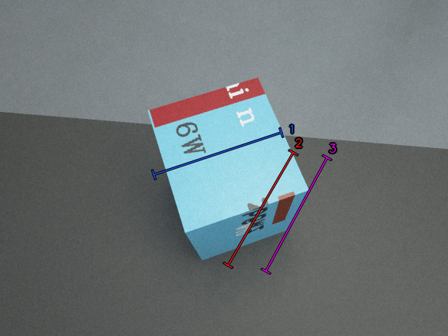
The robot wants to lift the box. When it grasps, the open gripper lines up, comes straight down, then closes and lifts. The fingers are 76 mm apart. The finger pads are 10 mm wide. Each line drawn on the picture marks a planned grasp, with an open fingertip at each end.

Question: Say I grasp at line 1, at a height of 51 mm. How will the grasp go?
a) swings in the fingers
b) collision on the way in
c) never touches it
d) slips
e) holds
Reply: e
